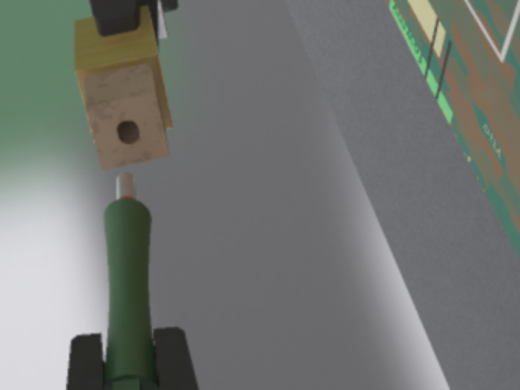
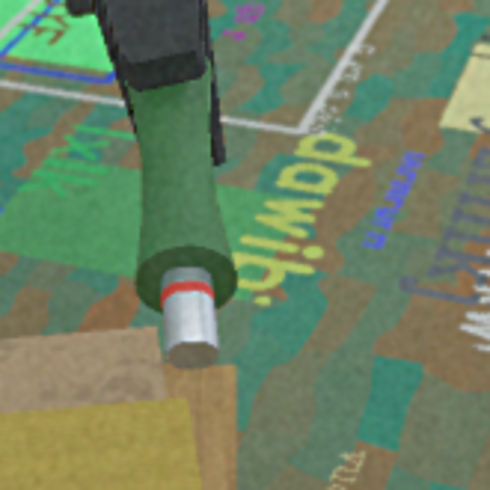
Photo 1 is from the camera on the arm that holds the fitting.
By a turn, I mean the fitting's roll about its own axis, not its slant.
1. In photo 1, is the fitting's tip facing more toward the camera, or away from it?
Away

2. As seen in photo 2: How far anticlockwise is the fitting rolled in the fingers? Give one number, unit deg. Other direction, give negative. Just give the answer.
-8
